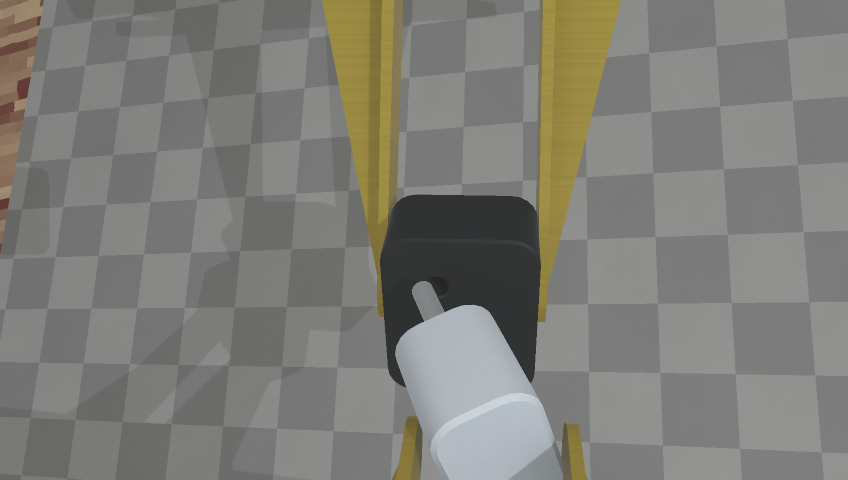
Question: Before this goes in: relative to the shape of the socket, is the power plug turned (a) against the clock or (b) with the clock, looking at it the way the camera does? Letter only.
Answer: a
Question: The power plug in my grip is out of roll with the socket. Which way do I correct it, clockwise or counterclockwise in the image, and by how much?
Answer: Clockwise, by 17°.
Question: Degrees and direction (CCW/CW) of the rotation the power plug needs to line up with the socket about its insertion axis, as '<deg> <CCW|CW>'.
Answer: 17 CW
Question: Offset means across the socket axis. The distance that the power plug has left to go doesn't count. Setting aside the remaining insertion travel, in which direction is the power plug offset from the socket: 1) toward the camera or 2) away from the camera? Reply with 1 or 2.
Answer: 1
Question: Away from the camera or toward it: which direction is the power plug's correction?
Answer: Away from the camera.
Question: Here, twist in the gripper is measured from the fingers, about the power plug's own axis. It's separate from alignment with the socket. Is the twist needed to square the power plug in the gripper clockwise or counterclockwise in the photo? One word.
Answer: clockwise
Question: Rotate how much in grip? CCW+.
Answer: -17°
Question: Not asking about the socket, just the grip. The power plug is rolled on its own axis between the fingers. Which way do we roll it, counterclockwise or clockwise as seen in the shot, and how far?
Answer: Clockwise, 17°
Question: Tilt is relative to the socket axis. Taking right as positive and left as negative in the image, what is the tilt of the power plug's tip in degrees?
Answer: -21°
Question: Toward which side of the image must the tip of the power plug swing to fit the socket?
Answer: Right
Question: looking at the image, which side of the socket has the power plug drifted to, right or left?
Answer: left
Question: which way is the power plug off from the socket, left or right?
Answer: left
